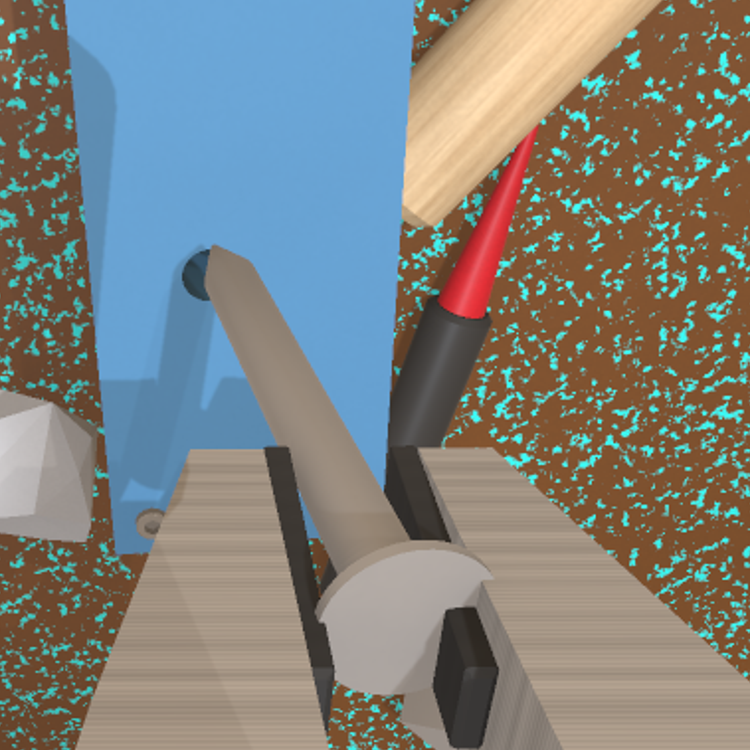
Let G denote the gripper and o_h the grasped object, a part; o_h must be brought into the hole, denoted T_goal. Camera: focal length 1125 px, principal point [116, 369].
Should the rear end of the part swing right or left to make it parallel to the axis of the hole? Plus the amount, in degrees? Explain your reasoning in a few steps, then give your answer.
Tip at [214, 248]
50 mm back along its center line: [348, 508]
If it were straight, that would be at [292, 520]
The difference has a component of 57.8 px right
At about 13.21 px/mm, that's 57.8 / 13.21 = 4.4 mm
Its rear end leans asin(4.4 / 50) = 5° that way, so its tip points left
Answer: 5° left
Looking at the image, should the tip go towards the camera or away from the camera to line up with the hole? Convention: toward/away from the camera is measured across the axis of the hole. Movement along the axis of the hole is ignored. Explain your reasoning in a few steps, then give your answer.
Tip at [214, 248], hole at [210, 275]
Gap along the axis ≈ 6.1 mm
Pushed straight in, it lands at [208, 226]
Its miss has a component of 47.5 px towards the camera
Scale that way ≈ 7.49 px/mm
Offset = 47.5 / 7.49 = 6.3 mm
Answer: away
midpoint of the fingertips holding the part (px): [335, 479]
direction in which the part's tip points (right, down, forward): [-0.13, -0.49, 0.86]
